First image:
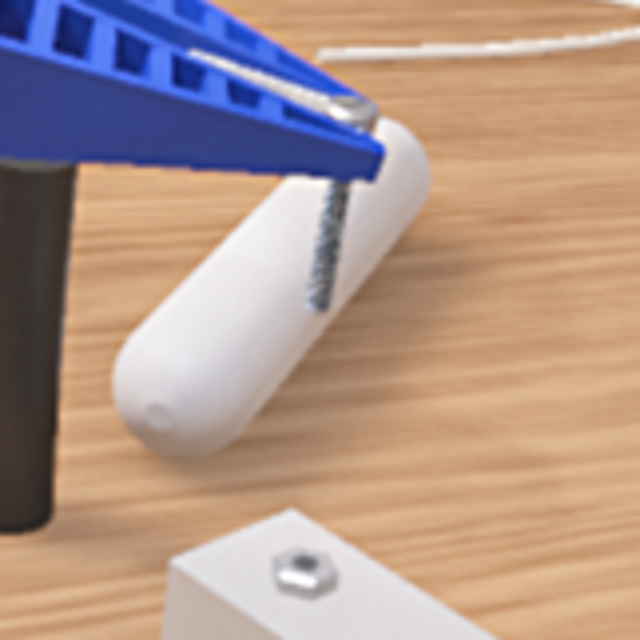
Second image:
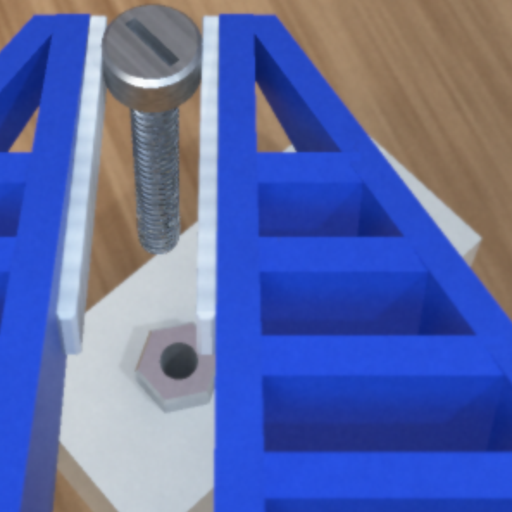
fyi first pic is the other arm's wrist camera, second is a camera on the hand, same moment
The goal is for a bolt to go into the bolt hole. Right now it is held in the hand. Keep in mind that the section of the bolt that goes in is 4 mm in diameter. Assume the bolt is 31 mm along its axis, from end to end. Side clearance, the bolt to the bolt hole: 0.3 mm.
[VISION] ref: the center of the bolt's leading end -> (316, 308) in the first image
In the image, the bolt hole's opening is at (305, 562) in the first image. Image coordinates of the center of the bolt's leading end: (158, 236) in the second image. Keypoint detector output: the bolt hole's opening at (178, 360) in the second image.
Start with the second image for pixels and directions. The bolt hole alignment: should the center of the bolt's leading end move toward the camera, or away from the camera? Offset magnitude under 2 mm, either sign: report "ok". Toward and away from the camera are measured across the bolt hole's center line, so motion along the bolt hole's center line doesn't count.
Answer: away
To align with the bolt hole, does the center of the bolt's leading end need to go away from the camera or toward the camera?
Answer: away
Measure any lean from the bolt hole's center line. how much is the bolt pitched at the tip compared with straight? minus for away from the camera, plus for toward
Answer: +2°
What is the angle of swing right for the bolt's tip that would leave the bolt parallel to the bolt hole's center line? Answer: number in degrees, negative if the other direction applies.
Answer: 1
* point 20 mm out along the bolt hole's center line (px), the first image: (321, 450)
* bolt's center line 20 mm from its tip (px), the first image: (339, 181)
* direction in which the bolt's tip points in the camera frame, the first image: [-0.17, 0.84, 0.51]
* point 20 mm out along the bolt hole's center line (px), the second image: (175, 296)
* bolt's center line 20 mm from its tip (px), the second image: (154, 123)
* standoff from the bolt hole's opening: 42.9 mm
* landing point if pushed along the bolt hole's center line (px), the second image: (170, 389)
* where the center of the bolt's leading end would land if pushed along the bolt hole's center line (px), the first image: (282, 557)
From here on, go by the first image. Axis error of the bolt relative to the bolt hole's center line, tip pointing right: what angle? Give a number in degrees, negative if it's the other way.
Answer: -2
